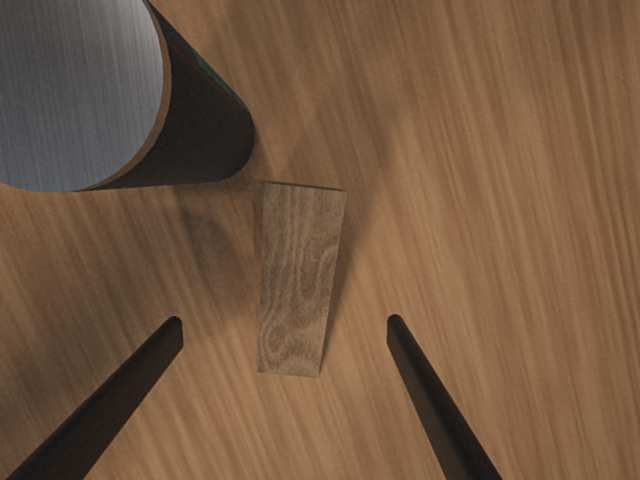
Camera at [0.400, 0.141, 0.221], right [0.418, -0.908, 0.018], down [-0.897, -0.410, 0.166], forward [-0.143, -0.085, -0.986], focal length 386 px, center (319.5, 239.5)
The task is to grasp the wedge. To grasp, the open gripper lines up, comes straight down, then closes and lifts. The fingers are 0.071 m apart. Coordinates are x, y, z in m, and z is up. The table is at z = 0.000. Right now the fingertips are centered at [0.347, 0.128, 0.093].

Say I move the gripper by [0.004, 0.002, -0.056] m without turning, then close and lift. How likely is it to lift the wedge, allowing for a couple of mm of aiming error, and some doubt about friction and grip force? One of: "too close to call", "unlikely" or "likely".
unlikely

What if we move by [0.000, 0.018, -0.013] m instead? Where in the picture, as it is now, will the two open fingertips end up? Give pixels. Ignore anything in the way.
[149, 299] and [336, 298]

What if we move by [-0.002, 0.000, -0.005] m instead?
[186, 331] and [382, 329]
